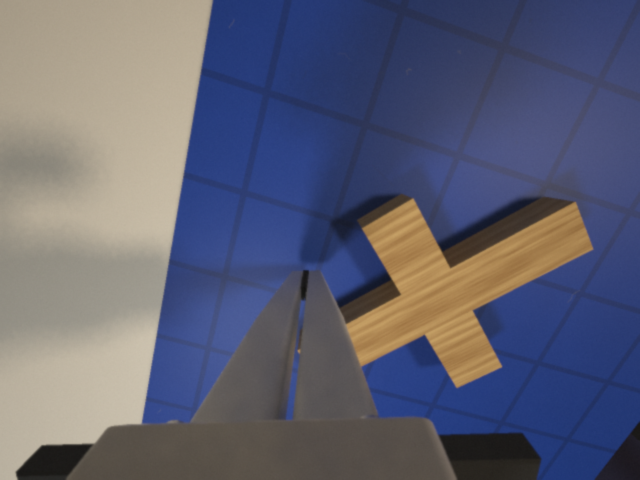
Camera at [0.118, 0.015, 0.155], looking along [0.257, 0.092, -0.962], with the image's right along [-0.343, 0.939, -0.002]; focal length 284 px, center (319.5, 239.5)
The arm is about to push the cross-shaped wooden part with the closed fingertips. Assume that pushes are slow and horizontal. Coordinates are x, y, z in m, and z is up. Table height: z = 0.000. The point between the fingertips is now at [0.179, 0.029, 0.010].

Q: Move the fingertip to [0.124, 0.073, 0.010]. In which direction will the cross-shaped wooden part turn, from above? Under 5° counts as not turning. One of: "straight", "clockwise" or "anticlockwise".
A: clockwise

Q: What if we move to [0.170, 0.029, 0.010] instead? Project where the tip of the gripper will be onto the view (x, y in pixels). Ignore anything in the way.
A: [312, 260]

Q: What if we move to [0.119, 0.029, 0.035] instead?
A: [351, 173]
